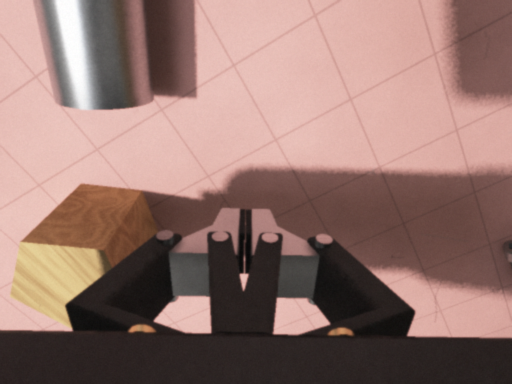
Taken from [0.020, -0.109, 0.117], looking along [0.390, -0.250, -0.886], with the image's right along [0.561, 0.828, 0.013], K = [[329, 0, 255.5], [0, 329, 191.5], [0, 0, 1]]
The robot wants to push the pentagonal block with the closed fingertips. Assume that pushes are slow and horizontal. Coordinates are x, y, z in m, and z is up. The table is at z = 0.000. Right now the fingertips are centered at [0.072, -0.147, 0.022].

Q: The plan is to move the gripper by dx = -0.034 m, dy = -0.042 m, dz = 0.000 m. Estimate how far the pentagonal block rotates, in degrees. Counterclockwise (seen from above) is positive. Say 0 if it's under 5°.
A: 60

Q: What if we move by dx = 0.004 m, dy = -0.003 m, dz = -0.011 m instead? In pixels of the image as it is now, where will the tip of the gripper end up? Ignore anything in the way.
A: [245, 222]
